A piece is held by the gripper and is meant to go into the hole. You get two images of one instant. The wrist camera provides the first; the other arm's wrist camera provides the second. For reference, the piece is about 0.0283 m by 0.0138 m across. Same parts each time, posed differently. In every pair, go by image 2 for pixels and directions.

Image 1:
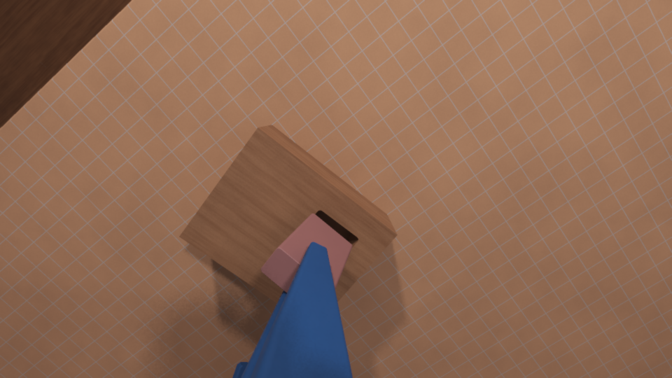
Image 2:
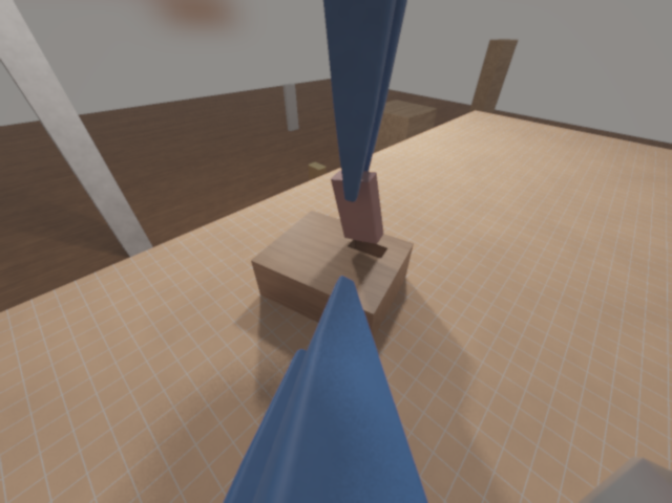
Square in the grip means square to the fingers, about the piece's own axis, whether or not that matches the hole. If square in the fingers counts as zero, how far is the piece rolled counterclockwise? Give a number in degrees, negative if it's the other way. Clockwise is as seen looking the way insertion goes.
-8.7
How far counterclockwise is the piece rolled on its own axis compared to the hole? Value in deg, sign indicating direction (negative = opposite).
0.8
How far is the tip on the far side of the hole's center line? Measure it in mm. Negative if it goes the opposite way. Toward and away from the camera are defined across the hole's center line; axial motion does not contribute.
0.8
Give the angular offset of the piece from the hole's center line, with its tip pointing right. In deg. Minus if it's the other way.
11.6
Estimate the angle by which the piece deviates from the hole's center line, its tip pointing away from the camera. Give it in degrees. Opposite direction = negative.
1.2
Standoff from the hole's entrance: 10.6 mm

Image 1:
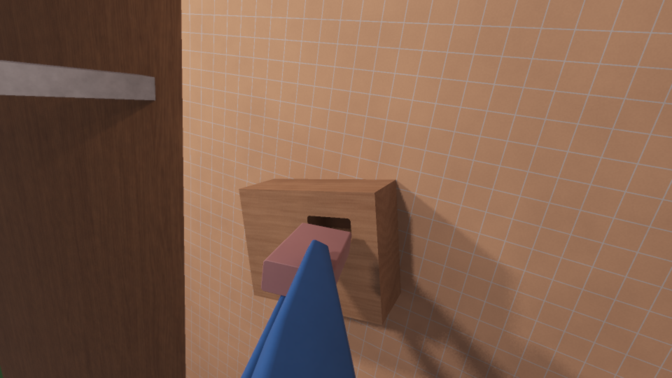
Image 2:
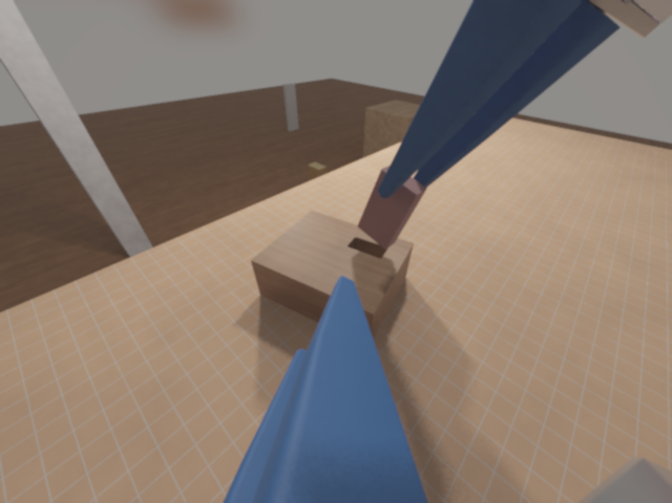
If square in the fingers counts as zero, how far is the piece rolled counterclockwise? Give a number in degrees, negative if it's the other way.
21.3
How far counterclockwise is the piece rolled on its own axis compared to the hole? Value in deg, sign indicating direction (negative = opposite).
-12.3
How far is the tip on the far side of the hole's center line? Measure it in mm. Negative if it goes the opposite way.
-2.3
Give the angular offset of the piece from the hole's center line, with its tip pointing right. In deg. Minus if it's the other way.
-15.4
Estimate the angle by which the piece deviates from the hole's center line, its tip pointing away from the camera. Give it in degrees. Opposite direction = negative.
5.3
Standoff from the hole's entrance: 15.1 mm

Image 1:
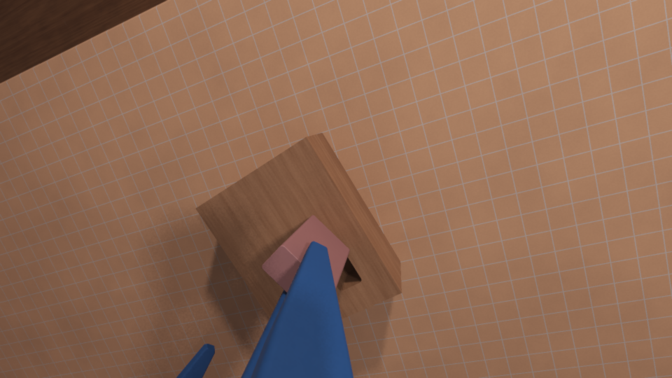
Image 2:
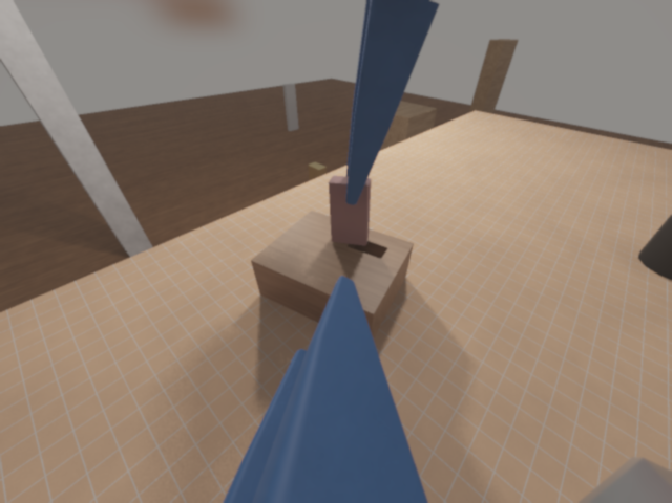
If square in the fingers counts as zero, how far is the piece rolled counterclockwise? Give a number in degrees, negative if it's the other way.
-13.3
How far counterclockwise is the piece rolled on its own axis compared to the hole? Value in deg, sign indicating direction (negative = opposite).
15.9
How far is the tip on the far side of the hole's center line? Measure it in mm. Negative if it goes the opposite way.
7.5
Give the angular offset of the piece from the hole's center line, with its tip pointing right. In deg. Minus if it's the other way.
2.0
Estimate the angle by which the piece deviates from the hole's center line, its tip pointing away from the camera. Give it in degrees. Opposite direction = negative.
-3.7
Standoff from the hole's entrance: 1.1 mm
